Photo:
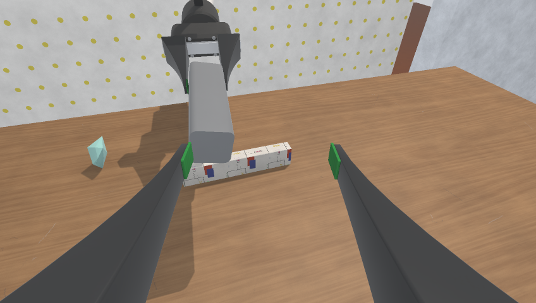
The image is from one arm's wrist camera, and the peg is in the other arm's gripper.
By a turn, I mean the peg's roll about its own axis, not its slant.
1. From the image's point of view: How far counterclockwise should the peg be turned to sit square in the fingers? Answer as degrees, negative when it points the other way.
+10
